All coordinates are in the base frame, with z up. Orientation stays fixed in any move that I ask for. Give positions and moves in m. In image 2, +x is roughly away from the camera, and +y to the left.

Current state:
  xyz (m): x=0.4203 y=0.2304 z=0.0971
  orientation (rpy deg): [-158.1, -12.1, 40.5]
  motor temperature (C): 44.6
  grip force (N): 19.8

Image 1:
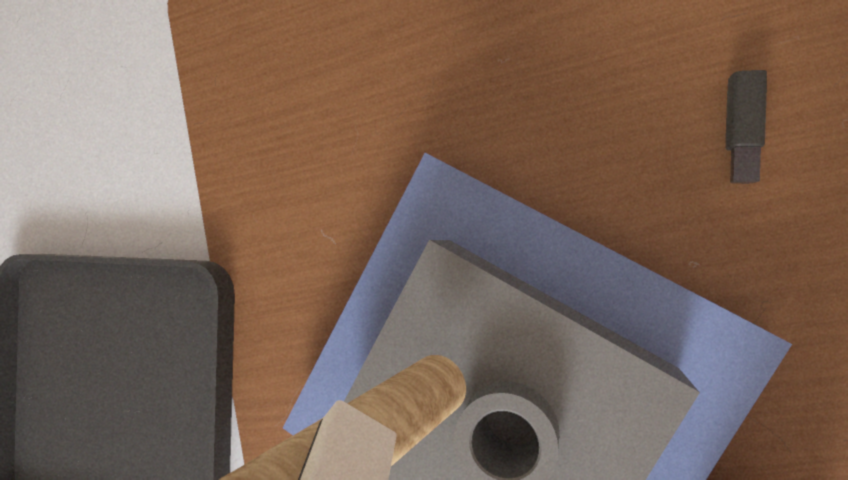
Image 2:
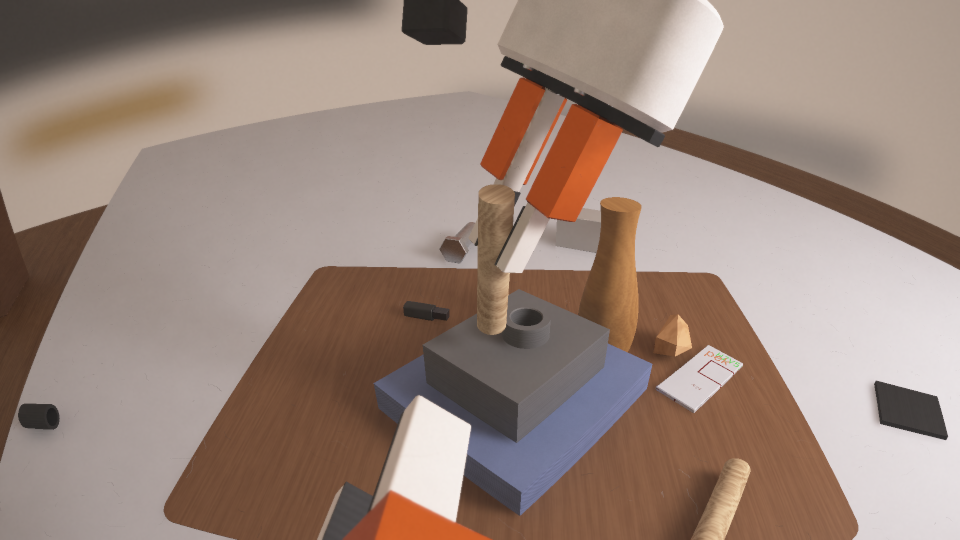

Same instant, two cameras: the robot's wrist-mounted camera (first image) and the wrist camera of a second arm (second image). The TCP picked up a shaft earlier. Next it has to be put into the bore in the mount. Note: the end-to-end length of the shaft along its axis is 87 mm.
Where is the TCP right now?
x=0.4203 y=0.2304 z=0.0971
